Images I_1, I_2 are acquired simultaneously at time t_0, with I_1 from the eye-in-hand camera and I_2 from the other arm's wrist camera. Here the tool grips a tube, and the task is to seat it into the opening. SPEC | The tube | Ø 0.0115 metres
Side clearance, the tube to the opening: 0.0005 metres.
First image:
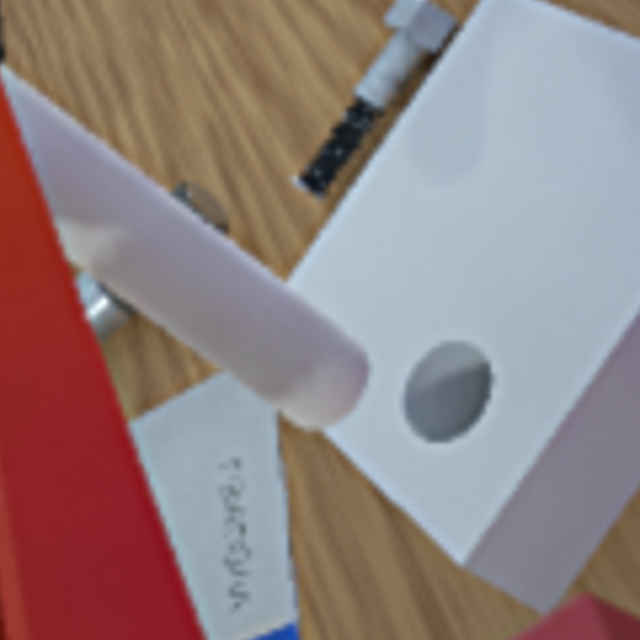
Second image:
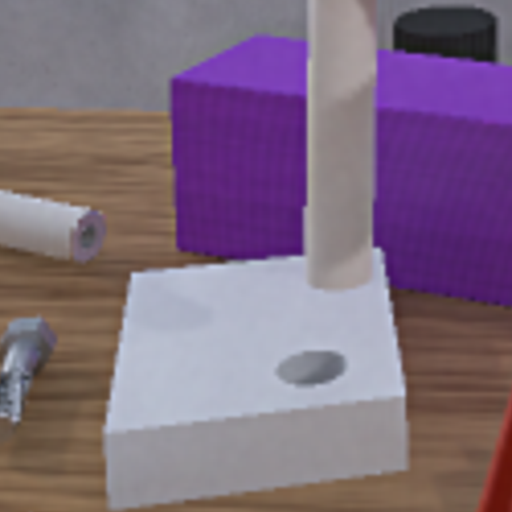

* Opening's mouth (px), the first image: (446, 391)
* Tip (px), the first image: (325, 380)
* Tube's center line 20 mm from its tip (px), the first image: (205, 290)
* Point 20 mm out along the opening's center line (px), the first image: (326, 314)
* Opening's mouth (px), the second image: (312, 367)
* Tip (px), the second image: (338, 278)
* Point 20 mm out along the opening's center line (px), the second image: (308, 263)
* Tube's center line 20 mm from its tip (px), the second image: (340, 166)
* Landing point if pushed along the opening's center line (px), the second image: (341, 380)
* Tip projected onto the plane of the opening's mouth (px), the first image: (444, 453)

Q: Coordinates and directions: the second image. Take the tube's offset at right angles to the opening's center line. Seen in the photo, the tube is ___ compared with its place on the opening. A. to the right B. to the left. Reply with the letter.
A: A

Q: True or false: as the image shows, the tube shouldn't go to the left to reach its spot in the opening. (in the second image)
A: False

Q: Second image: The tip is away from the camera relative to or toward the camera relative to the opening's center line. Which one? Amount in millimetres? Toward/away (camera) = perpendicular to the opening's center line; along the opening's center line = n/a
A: 5.6 mm toward

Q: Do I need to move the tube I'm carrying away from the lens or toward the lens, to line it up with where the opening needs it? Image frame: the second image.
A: I need to move it away from the lens.

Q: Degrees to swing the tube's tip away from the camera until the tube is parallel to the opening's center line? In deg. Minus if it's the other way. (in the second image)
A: +4

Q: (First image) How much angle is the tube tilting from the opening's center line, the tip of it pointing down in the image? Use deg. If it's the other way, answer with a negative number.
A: +4

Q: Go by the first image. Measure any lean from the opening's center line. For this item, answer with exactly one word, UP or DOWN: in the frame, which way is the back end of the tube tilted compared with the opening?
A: UP
